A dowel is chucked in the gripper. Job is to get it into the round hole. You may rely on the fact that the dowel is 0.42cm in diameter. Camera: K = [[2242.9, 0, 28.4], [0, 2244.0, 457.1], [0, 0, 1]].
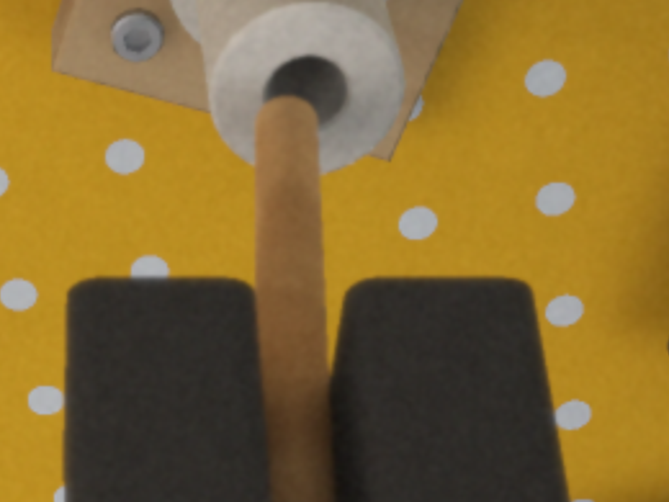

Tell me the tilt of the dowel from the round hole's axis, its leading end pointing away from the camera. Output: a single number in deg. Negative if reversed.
1.4

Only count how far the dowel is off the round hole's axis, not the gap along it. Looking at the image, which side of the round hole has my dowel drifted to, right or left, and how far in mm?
Left, 1.7 mm

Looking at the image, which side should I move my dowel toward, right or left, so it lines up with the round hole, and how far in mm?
Right, 1.7 mm

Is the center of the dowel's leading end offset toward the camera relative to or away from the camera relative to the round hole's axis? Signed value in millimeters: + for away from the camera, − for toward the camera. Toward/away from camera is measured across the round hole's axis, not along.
1.0

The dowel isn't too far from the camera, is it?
Yes, it is.

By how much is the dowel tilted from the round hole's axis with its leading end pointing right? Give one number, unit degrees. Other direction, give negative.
4.4

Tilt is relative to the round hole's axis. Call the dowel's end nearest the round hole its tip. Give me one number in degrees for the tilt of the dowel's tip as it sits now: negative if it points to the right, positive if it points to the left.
-4.4°
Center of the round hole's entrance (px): (307,94)
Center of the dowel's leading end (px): (286,121)
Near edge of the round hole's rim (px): (300,58)
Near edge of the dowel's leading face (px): (280,94)
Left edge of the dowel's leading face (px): (255,127)
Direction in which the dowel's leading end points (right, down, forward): [0.08, -0.60, 0.79]
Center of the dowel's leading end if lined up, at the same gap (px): (309,103)
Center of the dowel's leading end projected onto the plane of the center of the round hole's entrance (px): (284,112)
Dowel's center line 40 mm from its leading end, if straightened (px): (354,487)
